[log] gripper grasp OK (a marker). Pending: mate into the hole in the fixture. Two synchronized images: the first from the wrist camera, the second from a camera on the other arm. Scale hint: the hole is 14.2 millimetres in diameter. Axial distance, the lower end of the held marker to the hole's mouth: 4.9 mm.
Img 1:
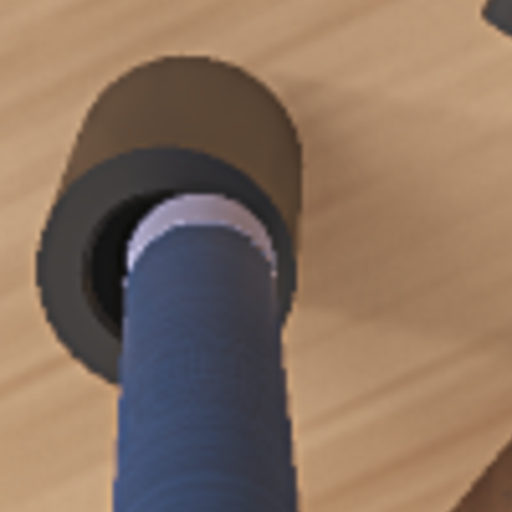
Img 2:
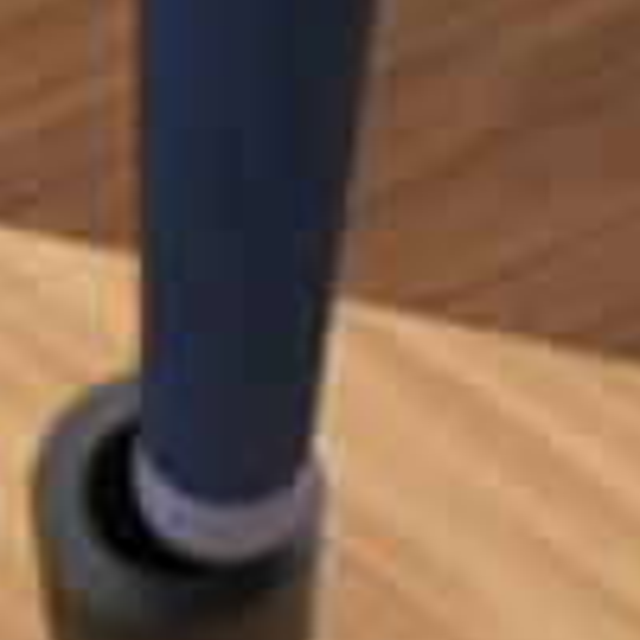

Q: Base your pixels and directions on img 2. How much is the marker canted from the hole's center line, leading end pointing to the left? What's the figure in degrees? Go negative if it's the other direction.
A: 1

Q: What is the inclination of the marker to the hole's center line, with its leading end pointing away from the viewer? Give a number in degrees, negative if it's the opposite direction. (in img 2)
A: 3

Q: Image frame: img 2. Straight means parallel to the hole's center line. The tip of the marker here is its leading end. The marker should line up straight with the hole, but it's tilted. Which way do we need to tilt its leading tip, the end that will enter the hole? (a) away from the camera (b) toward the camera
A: b

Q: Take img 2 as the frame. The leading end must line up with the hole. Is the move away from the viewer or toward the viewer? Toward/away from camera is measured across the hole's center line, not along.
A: away

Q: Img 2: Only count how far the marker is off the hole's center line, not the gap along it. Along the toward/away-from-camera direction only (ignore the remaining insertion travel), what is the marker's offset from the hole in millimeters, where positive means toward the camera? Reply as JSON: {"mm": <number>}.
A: {"mm": 2.2}

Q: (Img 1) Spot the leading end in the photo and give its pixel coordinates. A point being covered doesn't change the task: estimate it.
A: [200, 261]

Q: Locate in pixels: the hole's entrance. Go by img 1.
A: [166, 273]

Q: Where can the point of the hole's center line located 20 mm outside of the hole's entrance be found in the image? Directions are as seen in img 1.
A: [152, 338]

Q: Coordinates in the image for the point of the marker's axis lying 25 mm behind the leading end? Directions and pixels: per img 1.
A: [202, 345]

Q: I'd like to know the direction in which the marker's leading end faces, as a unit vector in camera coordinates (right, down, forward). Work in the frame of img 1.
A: [-0.06, -0.29, 0.96]

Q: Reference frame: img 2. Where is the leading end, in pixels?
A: [222, 486]

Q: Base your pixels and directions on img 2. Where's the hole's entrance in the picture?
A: [176, 491]

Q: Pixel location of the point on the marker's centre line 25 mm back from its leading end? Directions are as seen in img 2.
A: [233, 334]

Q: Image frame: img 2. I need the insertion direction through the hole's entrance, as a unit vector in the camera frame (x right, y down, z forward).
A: [0.01, 0.45, 0.89]

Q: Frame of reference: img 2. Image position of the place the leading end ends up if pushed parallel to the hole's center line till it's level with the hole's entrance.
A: [222, 515]

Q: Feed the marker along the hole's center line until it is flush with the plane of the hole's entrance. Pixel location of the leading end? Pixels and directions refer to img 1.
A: [203, 246]
